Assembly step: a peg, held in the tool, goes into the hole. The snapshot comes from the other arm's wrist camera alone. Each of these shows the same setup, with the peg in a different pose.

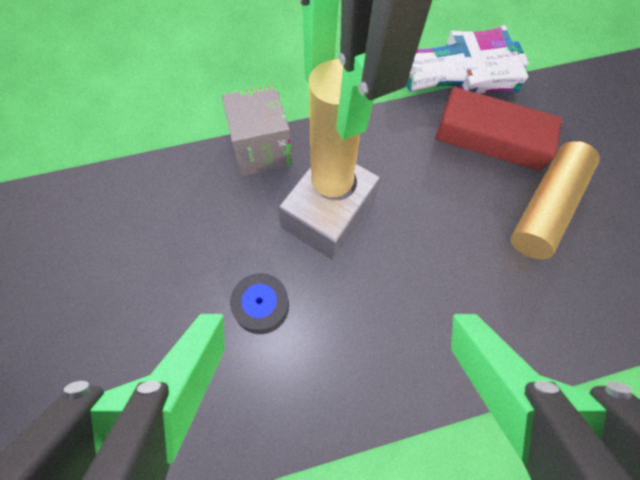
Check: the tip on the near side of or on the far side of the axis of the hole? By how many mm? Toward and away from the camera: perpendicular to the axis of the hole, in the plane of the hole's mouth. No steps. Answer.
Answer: Far side, 1.0 mm
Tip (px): (332, 178)
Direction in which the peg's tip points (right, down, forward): [-0.01, 0.42, 0.91]
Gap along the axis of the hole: 1.3 mm

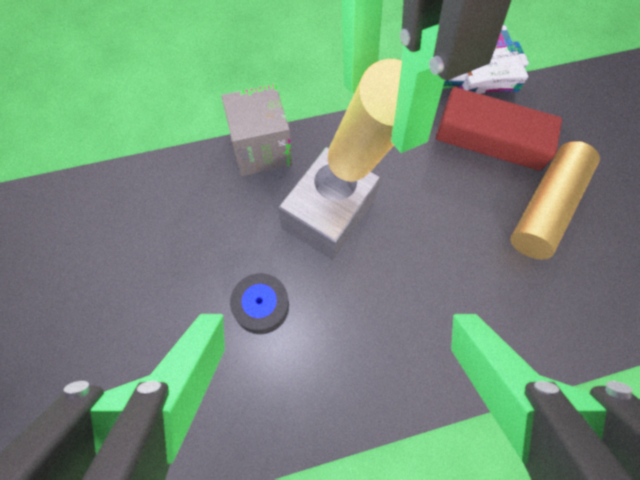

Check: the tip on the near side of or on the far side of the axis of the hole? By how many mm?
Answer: Near side, 1.5 mm
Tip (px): (350, 158)
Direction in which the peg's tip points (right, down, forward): [-0.13, 0.13, 0.98]
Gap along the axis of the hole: 29.5 mm

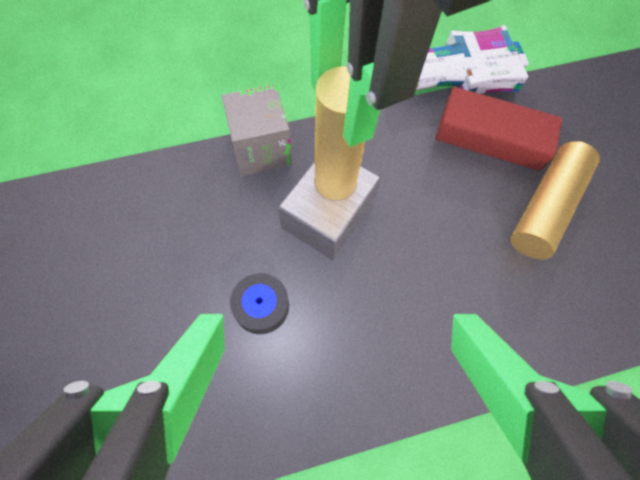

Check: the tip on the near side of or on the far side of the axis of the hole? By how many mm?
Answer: 0.0 mm
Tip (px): (335, 181)
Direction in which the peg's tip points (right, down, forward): [-0.02, 0.39, 0.92]
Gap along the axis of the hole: 0.2 mm

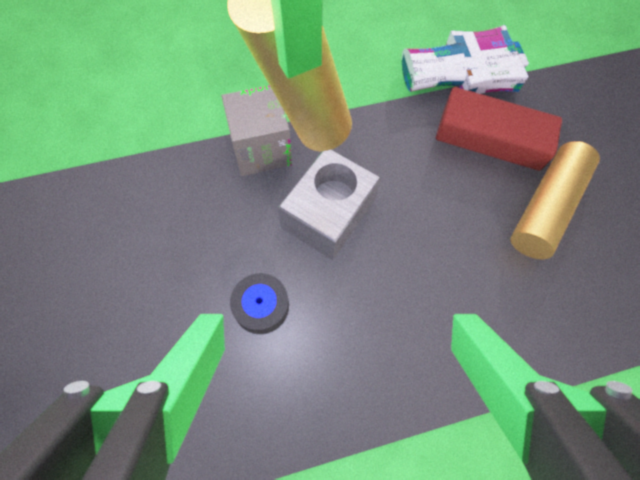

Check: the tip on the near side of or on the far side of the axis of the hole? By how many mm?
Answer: Near side, 8.4 mm
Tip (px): (324, 126)
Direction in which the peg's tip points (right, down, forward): [0.22, 0.26, 0.94]
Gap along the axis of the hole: 64.7 mm

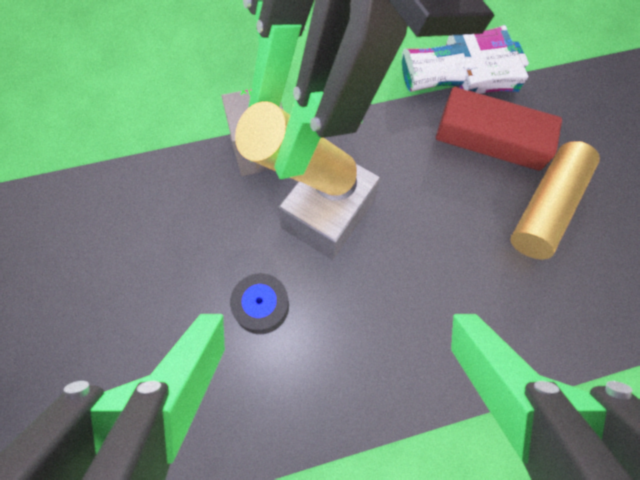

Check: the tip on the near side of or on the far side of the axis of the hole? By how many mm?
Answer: Far side, 0.1 mm
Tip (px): (336, 174)
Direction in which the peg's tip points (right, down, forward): [0.45, 0.10, 0.89]
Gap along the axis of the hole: 8.5 mm

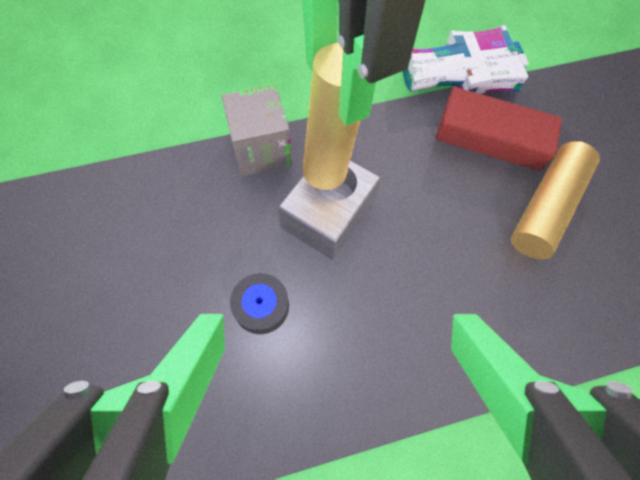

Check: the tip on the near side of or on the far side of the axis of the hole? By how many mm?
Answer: Far side, 1.4 mm
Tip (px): (324, 171)
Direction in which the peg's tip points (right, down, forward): [-0.09, 0.44, 0.89]
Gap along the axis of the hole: 8.6 mm

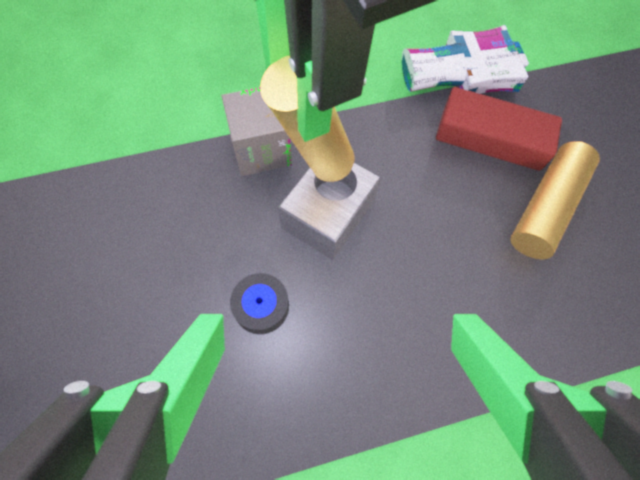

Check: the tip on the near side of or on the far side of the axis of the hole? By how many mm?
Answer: Far side, 5.0 mm
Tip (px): (332, 160)
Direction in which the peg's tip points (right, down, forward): [0.25, 0.24, 0.94]
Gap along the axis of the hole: 15.0 mm

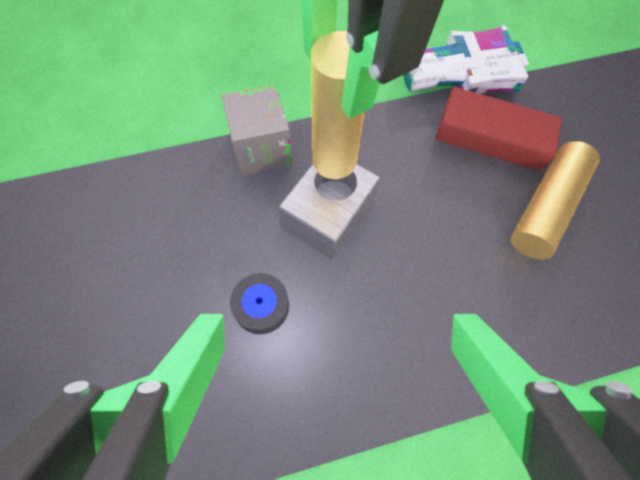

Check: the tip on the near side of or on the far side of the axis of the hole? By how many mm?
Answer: Far side, 6.0 mm
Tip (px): (334, 159)
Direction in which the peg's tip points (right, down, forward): [-0.01, 0.39, 0.92]
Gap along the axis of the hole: 15.1 mm
